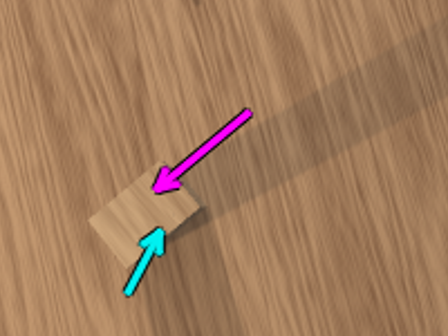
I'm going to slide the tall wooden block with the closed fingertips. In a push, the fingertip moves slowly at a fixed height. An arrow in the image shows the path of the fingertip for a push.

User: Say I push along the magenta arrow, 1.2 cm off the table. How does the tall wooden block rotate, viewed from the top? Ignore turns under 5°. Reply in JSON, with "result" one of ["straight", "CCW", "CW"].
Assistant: {"result": "CCW"}
